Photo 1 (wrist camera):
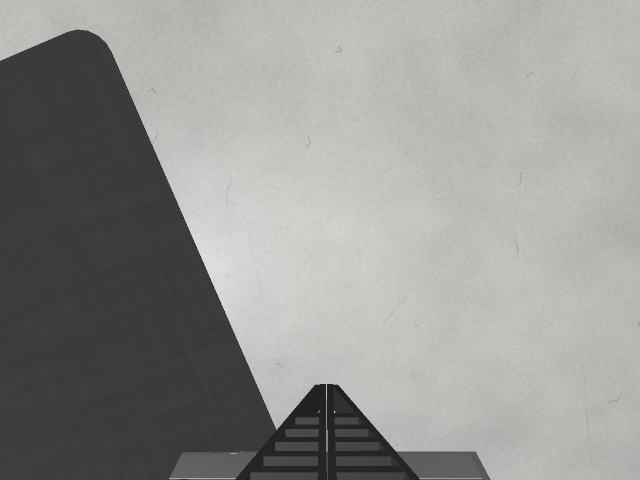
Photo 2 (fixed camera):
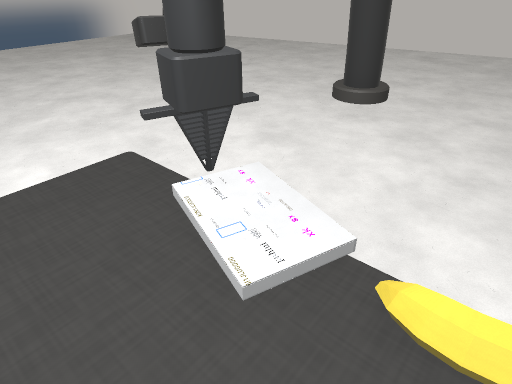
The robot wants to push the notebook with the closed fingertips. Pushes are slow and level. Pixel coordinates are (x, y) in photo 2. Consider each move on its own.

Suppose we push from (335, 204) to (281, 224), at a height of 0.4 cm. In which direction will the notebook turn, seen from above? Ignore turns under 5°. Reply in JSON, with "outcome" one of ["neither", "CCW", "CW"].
{"outcome": "CW"}

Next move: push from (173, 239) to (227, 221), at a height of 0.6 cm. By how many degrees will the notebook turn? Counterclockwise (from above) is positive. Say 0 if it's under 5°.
0

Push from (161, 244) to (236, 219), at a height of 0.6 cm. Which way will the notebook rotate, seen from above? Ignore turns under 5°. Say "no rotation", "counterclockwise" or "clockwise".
no rotation

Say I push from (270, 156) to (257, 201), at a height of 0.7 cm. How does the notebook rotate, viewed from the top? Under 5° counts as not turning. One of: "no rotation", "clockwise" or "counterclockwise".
counterclockwise

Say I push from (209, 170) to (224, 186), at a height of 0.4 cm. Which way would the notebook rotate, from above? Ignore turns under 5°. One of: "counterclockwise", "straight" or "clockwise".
straight

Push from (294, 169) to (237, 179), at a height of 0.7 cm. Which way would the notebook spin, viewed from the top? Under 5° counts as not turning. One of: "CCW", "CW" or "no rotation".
CCW

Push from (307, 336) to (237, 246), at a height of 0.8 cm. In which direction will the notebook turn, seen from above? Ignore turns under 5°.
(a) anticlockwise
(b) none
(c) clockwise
c

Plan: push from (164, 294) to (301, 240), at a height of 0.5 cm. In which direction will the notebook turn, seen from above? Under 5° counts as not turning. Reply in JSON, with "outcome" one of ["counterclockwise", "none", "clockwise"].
{"outcome": "counterclockwise"}

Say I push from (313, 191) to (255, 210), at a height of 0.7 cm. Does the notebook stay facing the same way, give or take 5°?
Yes.
